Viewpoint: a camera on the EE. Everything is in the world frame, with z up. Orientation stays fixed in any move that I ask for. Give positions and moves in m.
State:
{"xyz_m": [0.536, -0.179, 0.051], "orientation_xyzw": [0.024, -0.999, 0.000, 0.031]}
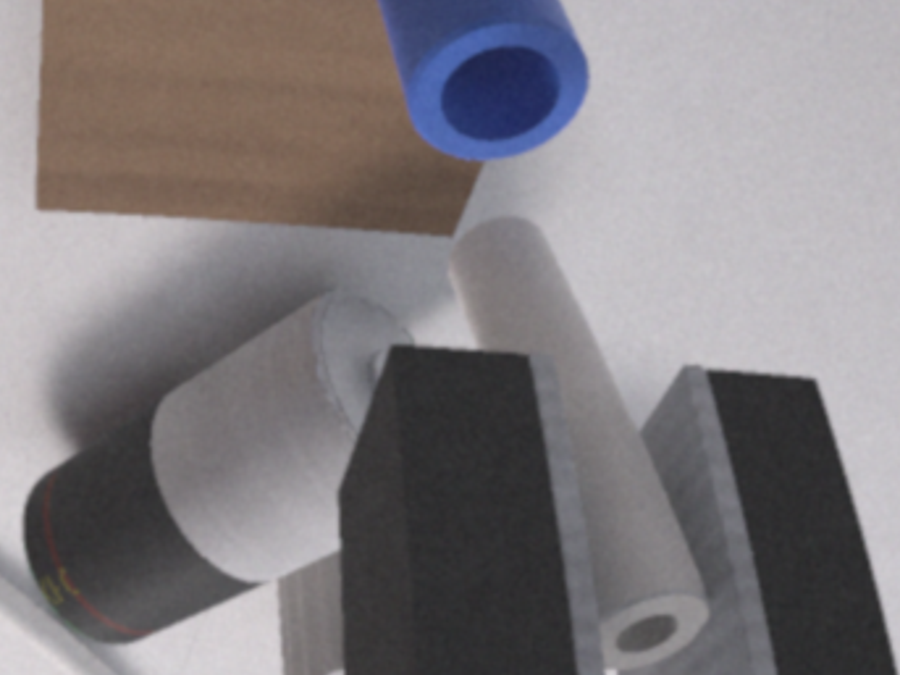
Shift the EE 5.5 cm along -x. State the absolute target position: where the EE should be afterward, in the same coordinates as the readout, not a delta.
[0.481, -0.179, 0.051]
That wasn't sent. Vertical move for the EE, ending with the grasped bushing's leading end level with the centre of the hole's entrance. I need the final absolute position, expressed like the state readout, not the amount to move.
[0.536, -0.179, 0.043]
